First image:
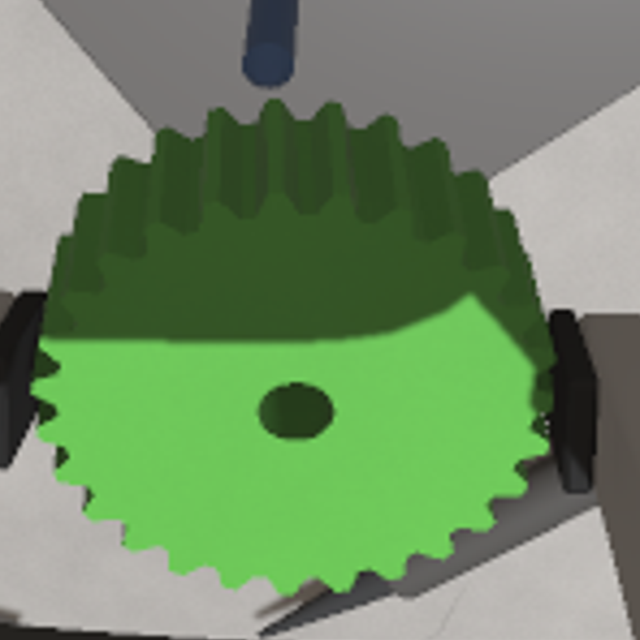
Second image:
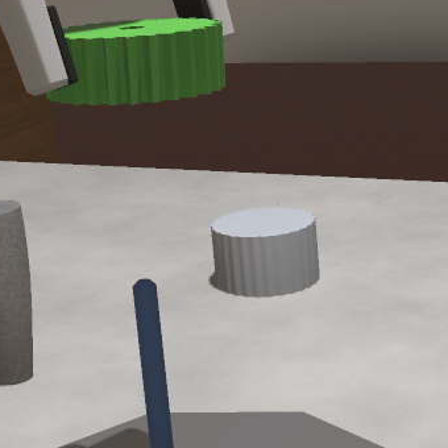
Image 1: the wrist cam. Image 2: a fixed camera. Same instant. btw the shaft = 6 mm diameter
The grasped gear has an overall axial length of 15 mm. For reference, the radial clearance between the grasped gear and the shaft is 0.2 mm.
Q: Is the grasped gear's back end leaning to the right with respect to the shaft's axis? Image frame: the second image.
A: Yes
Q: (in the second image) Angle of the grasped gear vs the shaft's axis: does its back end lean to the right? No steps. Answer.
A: Yes
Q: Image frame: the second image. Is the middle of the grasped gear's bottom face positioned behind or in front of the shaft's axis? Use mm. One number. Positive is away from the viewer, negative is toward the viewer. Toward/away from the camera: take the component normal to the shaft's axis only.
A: 3.0
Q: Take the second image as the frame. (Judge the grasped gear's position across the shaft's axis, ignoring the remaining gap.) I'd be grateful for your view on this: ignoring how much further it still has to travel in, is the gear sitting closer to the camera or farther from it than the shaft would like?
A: farther
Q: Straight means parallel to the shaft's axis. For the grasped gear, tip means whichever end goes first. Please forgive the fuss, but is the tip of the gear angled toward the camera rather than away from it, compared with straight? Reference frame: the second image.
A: Yes
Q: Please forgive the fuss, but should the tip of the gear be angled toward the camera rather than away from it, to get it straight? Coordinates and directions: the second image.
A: No
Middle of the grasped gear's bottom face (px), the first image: [291, 308]
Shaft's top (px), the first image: [267, 71]
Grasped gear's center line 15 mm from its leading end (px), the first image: [296, 410]
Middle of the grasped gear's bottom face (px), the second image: [135, 90]
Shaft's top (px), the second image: [143, 280]
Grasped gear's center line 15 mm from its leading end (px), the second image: [131, 28]
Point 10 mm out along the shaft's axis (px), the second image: [139, 242]
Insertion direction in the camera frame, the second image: [0.11, 0.97, 0.22]
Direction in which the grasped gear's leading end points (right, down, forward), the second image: [0.07, 0.98, 0.19]
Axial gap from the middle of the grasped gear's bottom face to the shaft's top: 47.0 mm
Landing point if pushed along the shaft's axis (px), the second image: [155, 275]
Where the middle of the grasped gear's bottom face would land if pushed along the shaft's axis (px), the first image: [304, 70]
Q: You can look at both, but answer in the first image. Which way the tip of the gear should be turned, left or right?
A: It should be turned to the right.
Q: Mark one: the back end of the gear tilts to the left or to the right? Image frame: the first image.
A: right
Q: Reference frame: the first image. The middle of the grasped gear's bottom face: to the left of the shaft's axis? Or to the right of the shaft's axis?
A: Right
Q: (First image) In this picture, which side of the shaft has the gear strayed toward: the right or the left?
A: It has strayed toward the right.
